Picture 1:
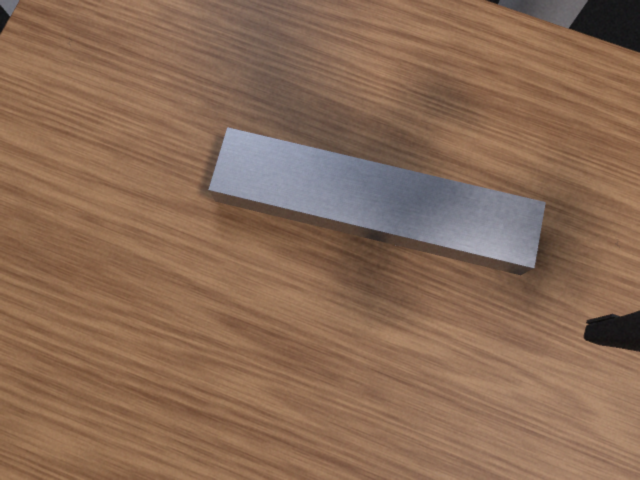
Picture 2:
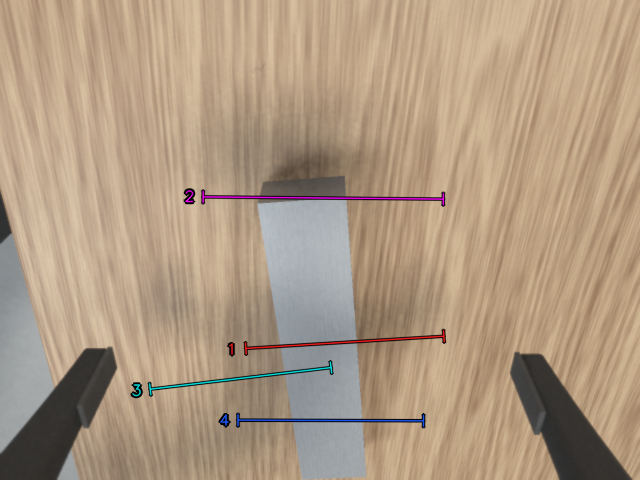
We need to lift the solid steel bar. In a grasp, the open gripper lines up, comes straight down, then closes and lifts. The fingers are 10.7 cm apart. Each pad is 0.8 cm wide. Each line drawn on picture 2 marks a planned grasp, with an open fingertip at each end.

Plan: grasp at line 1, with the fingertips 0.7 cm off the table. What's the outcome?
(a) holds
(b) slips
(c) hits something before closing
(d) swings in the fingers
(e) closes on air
a
